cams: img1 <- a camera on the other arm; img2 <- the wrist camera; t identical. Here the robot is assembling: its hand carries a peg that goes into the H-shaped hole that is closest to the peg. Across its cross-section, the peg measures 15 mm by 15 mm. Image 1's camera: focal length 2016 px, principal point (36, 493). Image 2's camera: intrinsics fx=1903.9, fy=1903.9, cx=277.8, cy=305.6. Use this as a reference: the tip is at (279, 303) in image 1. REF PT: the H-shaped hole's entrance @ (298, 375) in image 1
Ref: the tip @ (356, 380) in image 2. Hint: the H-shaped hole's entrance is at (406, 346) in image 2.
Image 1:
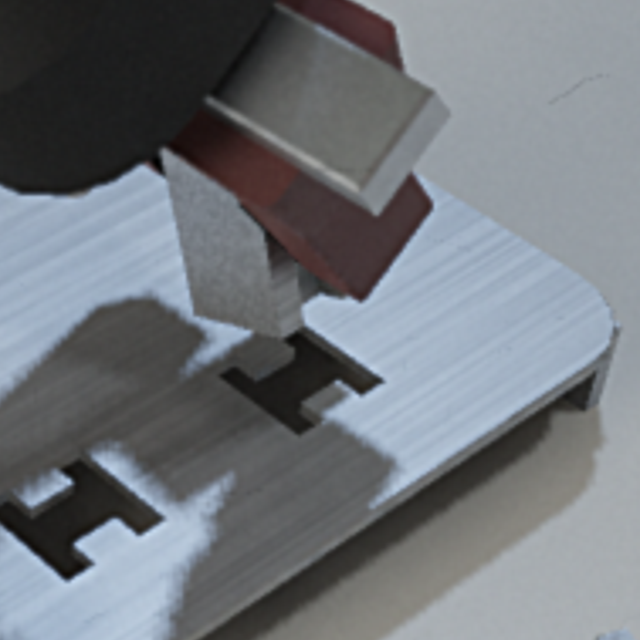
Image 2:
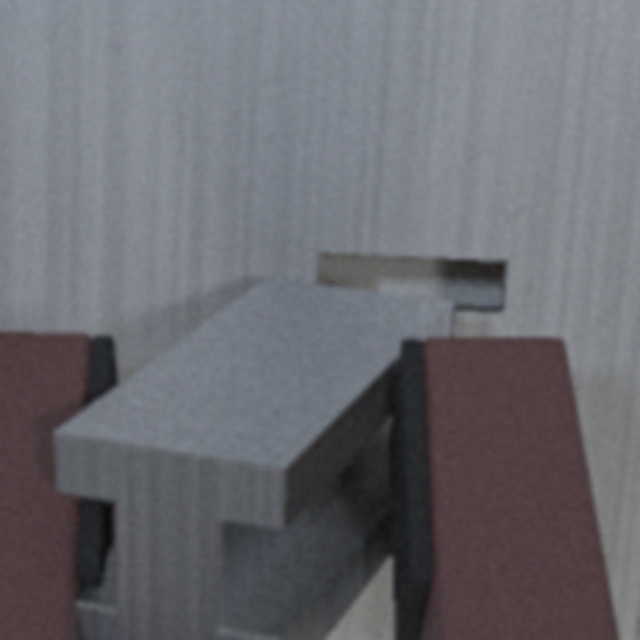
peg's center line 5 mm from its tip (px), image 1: (273, 266)
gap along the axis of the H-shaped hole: 8.9 mm
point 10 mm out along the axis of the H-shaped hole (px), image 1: (306, 314)
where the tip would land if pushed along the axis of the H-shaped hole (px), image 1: (272, 356)
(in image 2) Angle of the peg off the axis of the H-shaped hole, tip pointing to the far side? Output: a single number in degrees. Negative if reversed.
5
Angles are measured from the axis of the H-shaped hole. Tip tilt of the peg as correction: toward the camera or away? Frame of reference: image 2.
As correction, the tip should be tilted 5° toward the camera.
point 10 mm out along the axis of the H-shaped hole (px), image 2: (415, 389)
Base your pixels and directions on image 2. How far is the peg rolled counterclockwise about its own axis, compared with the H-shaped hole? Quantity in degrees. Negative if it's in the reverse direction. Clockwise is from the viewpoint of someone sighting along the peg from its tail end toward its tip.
2
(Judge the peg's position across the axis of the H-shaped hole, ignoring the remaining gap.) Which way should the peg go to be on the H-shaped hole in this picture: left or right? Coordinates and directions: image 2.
right
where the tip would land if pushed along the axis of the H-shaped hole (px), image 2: (351, 343)
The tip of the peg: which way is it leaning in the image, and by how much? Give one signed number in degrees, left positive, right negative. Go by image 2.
-20°
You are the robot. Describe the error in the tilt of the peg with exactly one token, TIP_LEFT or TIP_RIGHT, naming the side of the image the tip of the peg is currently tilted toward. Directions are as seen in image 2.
TIP_RIGHT
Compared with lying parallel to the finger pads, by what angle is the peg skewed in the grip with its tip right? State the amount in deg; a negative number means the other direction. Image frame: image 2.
21
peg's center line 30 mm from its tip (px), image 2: (208, 524)
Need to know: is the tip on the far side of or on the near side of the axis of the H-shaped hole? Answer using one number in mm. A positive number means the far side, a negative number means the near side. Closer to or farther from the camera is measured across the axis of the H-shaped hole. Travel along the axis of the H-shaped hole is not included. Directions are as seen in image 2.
-1.1
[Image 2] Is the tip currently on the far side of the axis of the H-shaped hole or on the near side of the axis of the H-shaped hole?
near side
